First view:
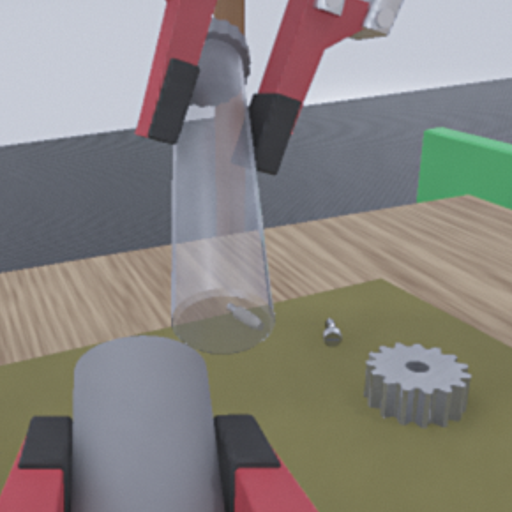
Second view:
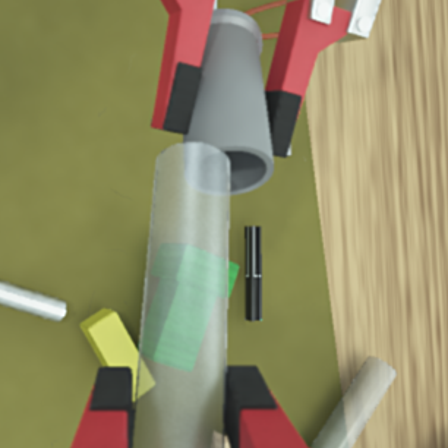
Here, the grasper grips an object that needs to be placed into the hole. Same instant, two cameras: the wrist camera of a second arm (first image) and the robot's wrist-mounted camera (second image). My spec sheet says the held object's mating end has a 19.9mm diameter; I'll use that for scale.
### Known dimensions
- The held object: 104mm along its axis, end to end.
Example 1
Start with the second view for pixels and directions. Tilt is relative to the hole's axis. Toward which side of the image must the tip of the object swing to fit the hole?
Left
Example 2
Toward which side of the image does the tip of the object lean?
Right
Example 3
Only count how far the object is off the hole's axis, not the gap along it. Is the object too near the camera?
Yes
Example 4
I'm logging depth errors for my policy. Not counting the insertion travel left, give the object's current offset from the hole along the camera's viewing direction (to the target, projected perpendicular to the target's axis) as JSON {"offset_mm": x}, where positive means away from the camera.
{"offset_mm": -15.0}
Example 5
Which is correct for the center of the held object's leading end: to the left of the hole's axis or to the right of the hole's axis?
Left
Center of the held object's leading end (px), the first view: (222, 326)
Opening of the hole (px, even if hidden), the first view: (140, 374)
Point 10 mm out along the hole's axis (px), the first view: (138, 333)
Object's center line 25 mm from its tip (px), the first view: (217, 237)
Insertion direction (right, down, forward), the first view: [-0.01, 0.75, -0.66]
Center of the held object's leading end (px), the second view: (192, 162)
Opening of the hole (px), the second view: (229, 172)
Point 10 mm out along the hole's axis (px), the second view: (231, 201)
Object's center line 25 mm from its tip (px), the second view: (188, 245)
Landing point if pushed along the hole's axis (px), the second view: (191, 145)
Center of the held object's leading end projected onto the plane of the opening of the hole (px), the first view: (226, 349)
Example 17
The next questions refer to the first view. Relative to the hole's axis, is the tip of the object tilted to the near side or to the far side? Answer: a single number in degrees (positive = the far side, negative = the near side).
-3
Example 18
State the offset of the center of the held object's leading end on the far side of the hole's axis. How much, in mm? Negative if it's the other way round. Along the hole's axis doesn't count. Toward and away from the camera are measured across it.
-6.2
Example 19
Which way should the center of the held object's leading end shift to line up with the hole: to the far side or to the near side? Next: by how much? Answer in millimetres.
6.2 mm to the far side
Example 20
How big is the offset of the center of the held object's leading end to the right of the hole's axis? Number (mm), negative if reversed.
16.9
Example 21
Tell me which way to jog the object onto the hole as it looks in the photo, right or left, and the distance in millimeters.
Left, 16.9 millimeters
